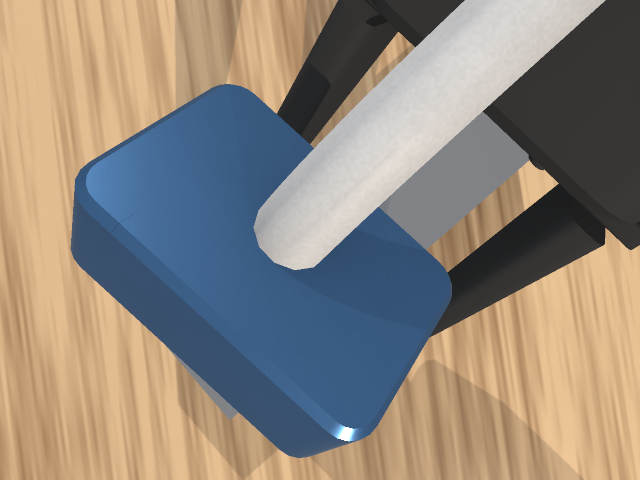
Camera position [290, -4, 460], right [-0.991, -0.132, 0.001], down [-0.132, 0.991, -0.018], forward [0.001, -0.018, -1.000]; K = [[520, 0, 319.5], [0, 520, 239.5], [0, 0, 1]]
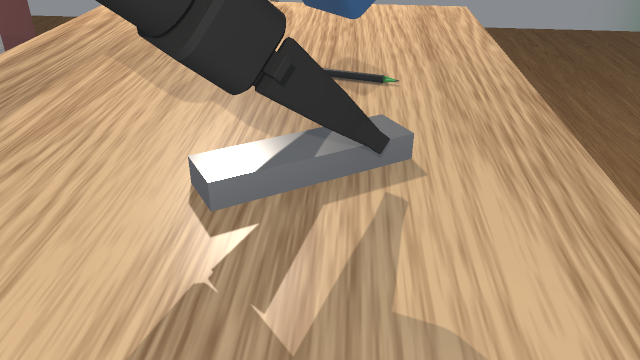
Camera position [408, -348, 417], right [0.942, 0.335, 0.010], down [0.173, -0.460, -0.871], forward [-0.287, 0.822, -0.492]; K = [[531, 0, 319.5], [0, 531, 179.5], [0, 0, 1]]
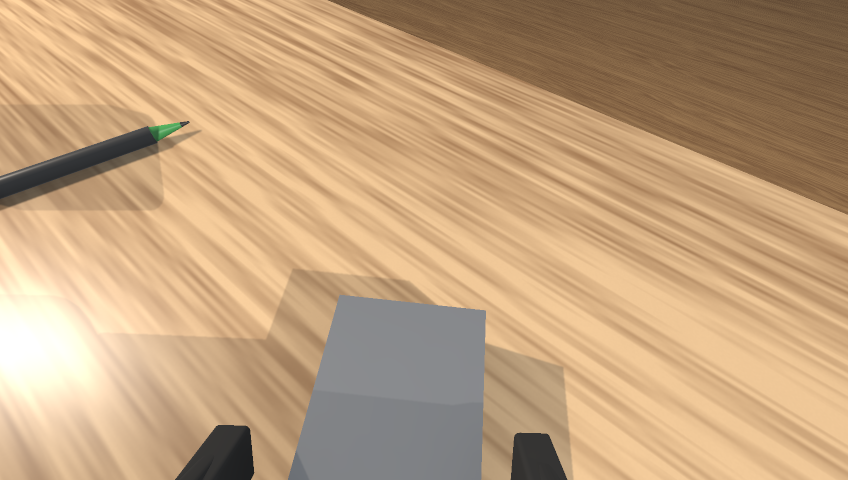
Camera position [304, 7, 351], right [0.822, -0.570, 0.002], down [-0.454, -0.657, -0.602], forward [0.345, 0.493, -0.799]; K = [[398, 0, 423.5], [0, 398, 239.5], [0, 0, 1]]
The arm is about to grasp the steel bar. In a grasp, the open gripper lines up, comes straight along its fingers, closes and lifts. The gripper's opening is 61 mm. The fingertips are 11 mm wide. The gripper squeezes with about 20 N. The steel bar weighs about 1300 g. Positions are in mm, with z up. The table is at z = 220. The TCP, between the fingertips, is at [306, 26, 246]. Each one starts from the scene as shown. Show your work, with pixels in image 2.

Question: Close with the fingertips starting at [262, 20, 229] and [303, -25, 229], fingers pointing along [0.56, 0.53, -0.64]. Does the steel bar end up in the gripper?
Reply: Open fingertips: [299, 142] and [330, 175]
Their height above the table: 9 mm
Way in: clear.
The fingers overlap it by 28 mm from their tips.
Width at the pads: 47 mm
Once gripped, the pads press on it about 5° from head-on.
Weight: about 1300 g
Center of mass: [306, 157]
The pads can hold that.
Answer: Yes

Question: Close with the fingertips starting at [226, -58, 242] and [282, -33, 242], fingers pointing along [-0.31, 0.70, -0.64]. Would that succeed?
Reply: Open fingertips: [212, 162] and [298, 160]
Their height above the table: 22 mm
Way in: a finger hits the steel bar at [209, 169].
Answer: No

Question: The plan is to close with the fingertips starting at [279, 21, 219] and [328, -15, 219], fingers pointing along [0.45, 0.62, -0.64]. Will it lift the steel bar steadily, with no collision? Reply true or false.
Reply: Open fingertips: [319, 155] and [365, 186]
Their height above the table: -1 mm
Way in: a finger hits the steel bar at [278, 140].
Answer: false

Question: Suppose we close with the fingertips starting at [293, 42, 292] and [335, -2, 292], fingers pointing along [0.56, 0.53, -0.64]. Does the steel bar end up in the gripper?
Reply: Open fingertips: [346, 64] and [385, 89]
Their height above the table: 72 mm
Way in: clear.
Between the pads: nothing. They close 58 mm to the side of it.
Answer: No

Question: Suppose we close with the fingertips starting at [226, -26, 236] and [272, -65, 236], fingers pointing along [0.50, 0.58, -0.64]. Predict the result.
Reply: Open fingertips: [234, 151] and [268, 186]
Their height above the table: 16 mm
Way in: clear.
The fingers overlap it by 17 mm from their tips.
Width at the pads: 44 mm
Once gripped, the pads press on it head-on.
Weight: about 1300 g
Center of mass: [306, 157]
That's more twist than the pads can resist.
Answer: It swings in the fingers, since they grip too far from its center of mass.

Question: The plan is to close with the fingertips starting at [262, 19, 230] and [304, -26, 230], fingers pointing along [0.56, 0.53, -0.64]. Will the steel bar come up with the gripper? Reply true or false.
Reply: Open fingertips: [299, 142] and [331, 175]
Their height above the table: 10 mm
Way in: clear.
The fingers overlap it by 26 mm from their tips.
Width at the pads: 47 mm
Once gripped, the pads press on it about 5° from head-on.
Weight: about 1300 g
Center of mass: [306, 157]
The pads can hold that.
Answer: true
